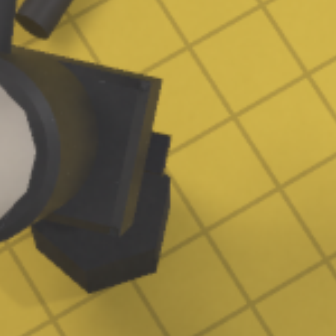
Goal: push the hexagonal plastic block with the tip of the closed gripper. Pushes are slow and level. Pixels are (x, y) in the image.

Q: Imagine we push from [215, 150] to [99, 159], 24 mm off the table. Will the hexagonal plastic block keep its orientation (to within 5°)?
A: No.
